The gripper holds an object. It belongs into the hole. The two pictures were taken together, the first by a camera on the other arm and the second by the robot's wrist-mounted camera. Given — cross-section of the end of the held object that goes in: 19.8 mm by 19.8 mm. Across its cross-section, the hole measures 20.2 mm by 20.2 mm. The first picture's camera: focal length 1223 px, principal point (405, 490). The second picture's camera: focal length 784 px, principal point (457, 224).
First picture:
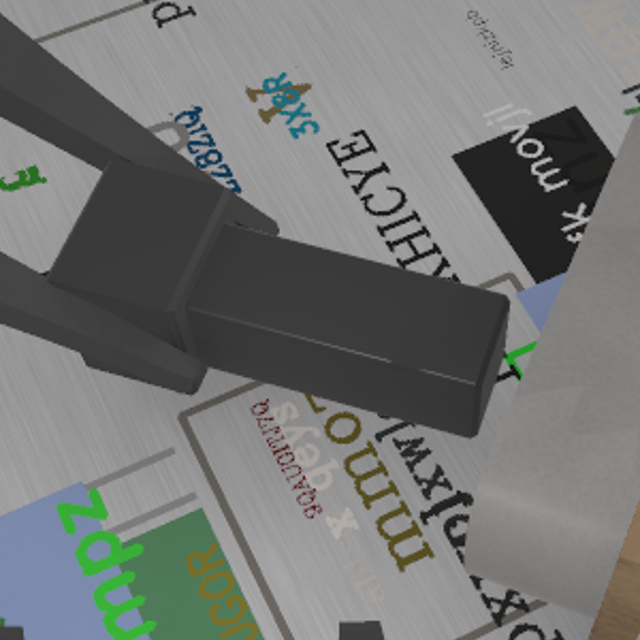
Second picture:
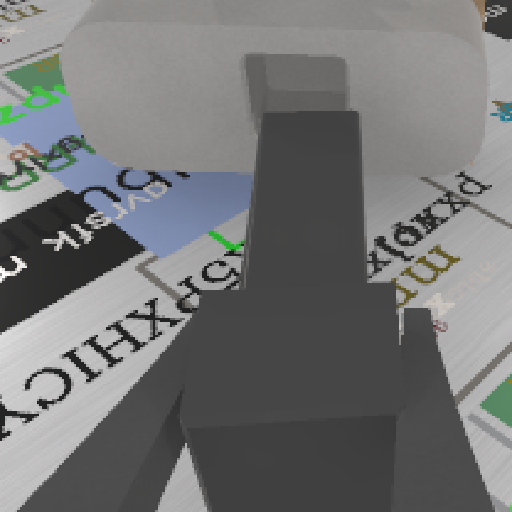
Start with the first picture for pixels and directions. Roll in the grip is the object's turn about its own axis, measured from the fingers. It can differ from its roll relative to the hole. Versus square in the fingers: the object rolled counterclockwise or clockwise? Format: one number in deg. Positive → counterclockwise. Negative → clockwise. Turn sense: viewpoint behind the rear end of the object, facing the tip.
-2

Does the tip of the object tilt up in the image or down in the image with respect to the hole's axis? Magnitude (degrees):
Up, 4°

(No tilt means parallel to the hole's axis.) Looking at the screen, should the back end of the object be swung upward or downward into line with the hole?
upward

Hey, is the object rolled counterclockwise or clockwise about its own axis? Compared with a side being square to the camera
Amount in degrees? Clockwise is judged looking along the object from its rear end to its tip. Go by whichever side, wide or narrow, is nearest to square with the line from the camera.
Counterclockwise, 32°

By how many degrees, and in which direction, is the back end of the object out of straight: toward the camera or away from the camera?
3°, toward the camera

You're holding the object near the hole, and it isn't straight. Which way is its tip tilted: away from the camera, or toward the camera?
away

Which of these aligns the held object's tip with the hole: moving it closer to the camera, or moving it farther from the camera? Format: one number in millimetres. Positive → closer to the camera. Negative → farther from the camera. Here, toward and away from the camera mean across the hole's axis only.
3
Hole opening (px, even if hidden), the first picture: (549, 347)
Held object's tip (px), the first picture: (493, 369)
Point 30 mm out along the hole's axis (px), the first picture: (387, 293)
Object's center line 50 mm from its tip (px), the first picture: (228, 299)
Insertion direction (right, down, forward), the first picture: [0.93, 0.34, -0.18]
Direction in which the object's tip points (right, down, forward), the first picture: [0.95, 0.27, -0.14]
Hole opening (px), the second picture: (297, 100)
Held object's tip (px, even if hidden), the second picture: (314, 148)
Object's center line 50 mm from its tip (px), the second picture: (307, 329)
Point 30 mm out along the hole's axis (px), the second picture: (277, 189)
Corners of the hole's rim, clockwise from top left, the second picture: (242, 56), (343, 59), (347, 141), (254, 139)
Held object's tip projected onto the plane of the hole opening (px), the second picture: (318, 126)
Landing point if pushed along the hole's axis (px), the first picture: (538, 384)
